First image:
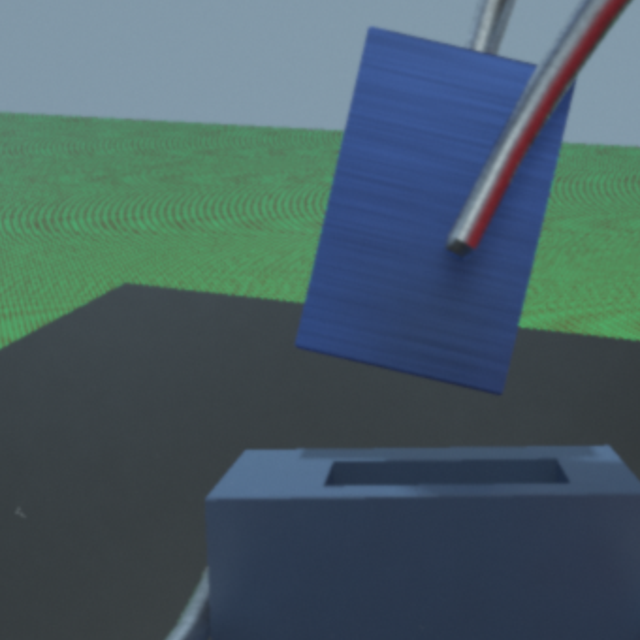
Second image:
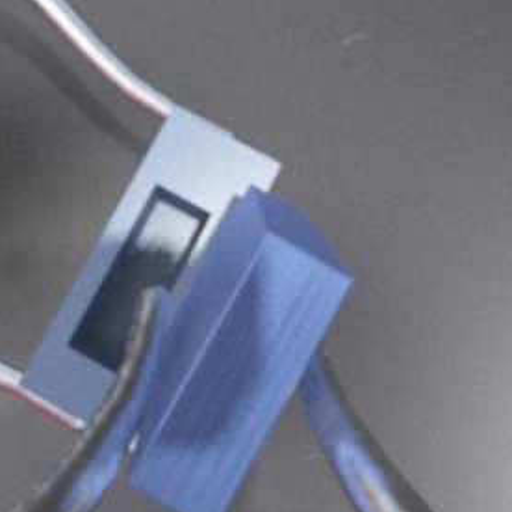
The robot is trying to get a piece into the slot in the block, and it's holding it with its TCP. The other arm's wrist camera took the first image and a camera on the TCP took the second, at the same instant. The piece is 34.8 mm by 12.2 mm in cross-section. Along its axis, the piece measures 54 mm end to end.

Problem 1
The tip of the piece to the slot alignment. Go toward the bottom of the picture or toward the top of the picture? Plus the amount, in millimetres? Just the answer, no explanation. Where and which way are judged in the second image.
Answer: up, 1.0 mm
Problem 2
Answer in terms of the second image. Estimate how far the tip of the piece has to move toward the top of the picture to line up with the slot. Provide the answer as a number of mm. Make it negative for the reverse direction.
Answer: 1.0
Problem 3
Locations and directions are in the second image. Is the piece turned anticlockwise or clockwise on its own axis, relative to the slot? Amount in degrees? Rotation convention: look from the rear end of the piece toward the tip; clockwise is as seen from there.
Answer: clockwise, 1.8°
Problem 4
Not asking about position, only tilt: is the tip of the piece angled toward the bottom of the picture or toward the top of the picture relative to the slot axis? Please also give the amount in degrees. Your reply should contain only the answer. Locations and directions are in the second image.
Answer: up, 14.9°
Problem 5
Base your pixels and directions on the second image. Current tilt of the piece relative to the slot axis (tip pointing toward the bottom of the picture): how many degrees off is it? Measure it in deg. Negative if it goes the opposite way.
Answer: -14.9
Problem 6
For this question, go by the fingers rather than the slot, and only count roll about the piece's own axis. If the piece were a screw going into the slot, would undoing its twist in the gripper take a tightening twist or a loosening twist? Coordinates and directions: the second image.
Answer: It would take a loosening twist of 29.4 degrees.
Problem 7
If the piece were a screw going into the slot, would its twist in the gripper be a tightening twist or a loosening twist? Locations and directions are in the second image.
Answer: It would be a tightening twist of 29.4 degrees.
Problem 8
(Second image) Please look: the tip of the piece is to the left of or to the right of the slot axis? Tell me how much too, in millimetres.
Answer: right, 17.7 mm
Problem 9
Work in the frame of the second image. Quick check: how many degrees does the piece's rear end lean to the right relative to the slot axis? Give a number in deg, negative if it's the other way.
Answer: -1.4
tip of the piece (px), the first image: (399, 369)
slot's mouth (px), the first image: (446, 471)
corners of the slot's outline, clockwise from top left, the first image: (333, 461), (556, 458), (571, 483), (323, 486)
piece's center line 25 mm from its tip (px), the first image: (433, 226)
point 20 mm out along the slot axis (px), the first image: (444, 342)
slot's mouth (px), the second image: (141, 277)
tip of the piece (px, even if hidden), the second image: (232, 280)
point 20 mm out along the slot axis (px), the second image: (134, 273)
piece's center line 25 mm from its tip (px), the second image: (235, 317)
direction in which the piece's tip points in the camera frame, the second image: [-0.02, 0.04, 1.00]
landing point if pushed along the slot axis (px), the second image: (229, 283)
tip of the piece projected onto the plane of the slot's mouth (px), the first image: (401, 445)
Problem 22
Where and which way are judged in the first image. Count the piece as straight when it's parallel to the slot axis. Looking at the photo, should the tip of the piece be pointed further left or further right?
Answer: It should be pointed further right.
